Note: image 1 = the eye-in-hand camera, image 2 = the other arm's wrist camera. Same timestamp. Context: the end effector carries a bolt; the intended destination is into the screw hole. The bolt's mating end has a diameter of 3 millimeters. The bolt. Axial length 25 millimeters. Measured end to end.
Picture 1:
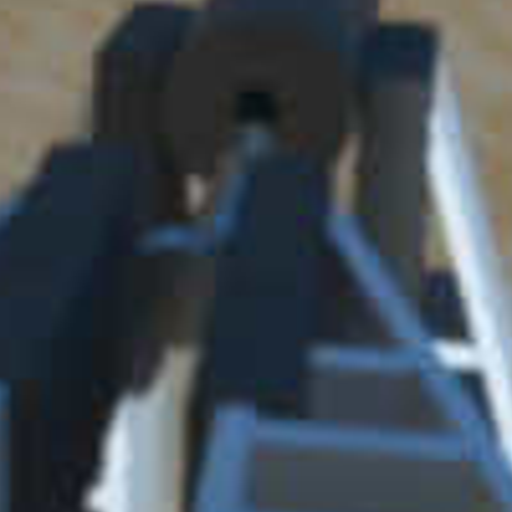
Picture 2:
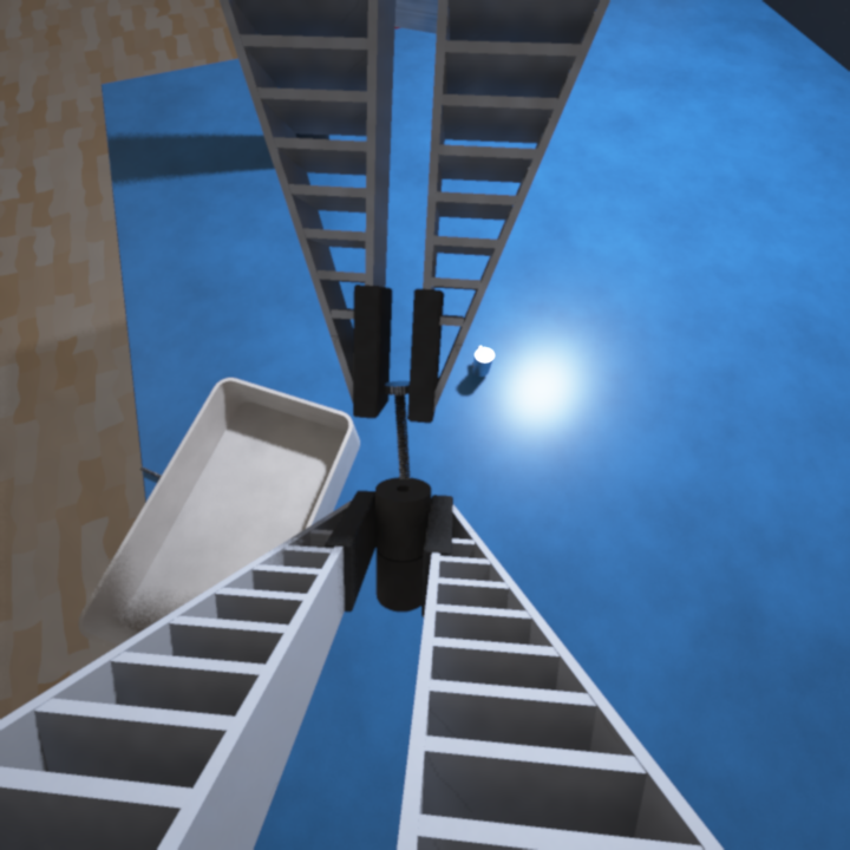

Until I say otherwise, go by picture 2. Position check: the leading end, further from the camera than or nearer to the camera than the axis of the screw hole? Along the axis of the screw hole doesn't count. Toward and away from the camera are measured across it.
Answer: Nearer

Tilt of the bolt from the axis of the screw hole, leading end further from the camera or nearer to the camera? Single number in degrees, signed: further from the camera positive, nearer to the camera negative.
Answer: -1

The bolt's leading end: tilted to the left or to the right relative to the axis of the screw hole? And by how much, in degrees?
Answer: 4° right
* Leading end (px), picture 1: [255, 142]
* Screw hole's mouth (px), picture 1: [256, 109]
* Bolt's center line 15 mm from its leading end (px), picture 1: [208, 229]
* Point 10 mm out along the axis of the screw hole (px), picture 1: [237, 162]
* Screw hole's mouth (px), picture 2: [403, 488]
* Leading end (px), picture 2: [404, 477]
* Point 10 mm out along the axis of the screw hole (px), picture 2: [403, 453]
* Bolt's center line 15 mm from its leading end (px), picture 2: [401, 422]
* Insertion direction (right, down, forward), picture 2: [-0.03, 0.96, 0.29]
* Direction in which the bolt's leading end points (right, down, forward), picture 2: [0.04, 0.96, 0.29]
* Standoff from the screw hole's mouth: 4 mm
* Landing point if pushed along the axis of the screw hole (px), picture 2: [404, 490]
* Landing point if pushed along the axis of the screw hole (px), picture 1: [261, 123]
